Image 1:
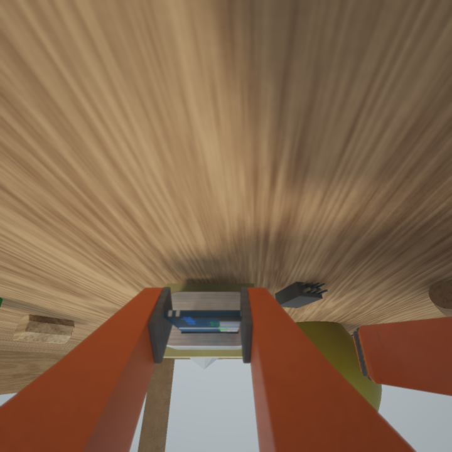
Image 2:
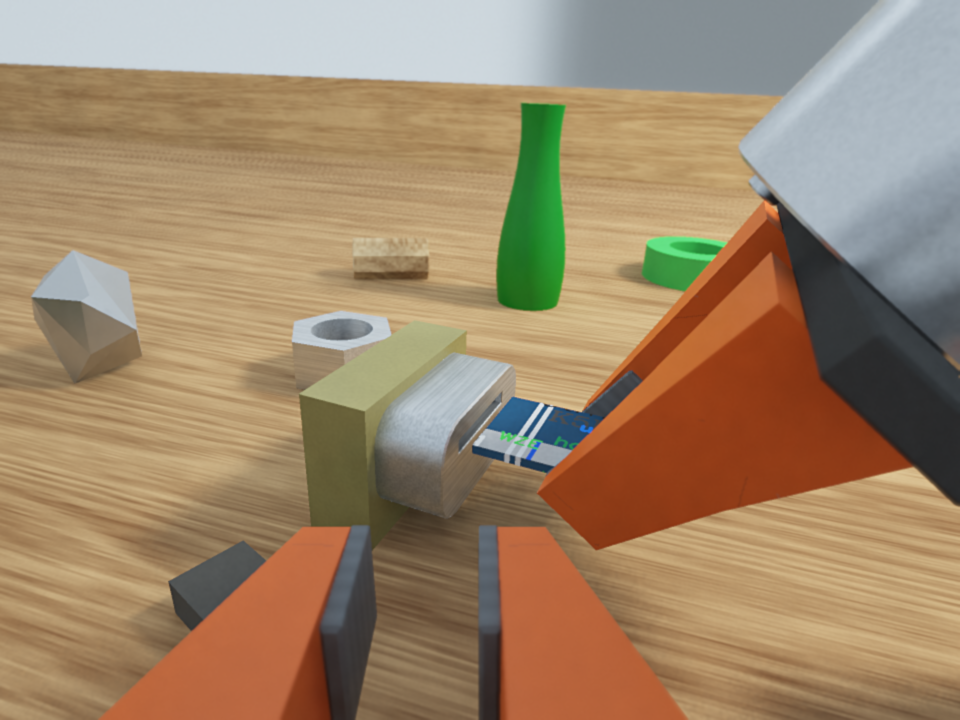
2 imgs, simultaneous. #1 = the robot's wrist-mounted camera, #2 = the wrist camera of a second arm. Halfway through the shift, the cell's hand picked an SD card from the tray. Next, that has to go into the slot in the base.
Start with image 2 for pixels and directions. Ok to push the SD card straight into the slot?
Yes. It's lined up and straight, so guide it straight in.

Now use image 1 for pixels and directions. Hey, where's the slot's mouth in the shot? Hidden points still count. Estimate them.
(209, 329)

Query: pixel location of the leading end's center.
(209, 328)

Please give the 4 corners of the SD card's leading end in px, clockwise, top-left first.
(181, 326), (237, 326), (237, 331), (181, 331)

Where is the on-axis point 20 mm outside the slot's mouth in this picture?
(206, 321)

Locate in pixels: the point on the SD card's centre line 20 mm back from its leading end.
(206, 320)

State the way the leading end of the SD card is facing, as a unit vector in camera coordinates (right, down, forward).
[0.00, 0.54, 0.84]

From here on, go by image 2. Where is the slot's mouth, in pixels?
(482, 420)

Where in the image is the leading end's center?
(493, 422)

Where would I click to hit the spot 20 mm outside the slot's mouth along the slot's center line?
(568, 441)

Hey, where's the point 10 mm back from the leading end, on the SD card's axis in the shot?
(535, 433)

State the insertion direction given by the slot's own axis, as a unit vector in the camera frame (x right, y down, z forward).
[-0.92, -0.19, 0.34]

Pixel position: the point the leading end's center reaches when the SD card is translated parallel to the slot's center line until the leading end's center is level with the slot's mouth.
(482, 419)

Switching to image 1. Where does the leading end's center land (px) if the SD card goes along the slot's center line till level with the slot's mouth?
(209, 329)

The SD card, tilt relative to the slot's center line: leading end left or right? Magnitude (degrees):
0°
